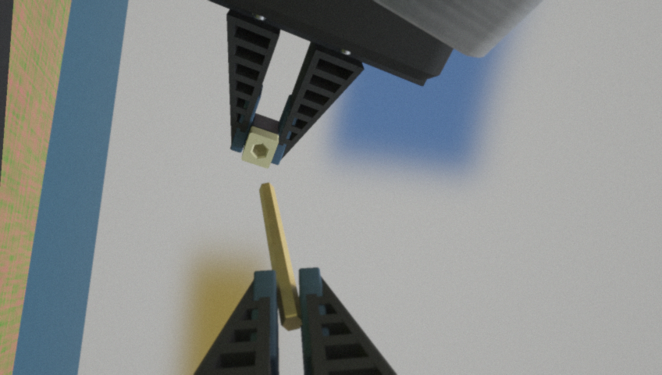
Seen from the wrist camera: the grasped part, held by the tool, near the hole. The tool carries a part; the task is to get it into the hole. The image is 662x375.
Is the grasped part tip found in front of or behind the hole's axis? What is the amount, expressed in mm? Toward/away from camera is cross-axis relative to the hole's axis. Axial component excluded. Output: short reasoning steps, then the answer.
Tip at (266, 188), hole at (259, 151)
Gap along the axis ≈ 31.1 mm
Pushed straight in, it lands at (269, 154)
Its miss has a component of 2.5 px away from the viewer
Scale that way ≈ 2.18 px/mm
Offset = 2.5 / 2.18 = 1.1 mm
So: Behind, 1.1 mm
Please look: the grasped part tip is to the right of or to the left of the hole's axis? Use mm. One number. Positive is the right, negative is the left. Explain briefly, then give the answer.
Tip at (266, 188), hole at (259, 151)
Gap along the axis ≈ 31.1 mm
Pushed straight in, it lands at (269, 154)
Its miss has a component of 10.2 px to the right
Scale that way ≈ 2.39 px/mm
Offset = 10.2 / 2.39 = 4.3 mm
So: 4.3
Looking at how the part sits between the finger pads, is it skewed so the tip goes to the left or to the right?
Left
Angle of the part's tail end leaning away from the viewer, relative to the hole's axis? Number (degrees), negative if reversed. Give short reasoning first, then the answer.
Tip at (266, 188)
50 mm back along its center line: (282, 269)
If it were straight, that would be at (258, 272)
The difference has a component of 4.2 px toward the viewer
At about 2.96 px/mm, that's 4.2 / 2.96 = 1.4 mm
Its tail end leans asin(1.4 / 50) = 2° that way, so its tip points away from the viewer
So: -2
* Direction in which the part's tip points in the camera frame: [-0.20, -0.45, 0.87]
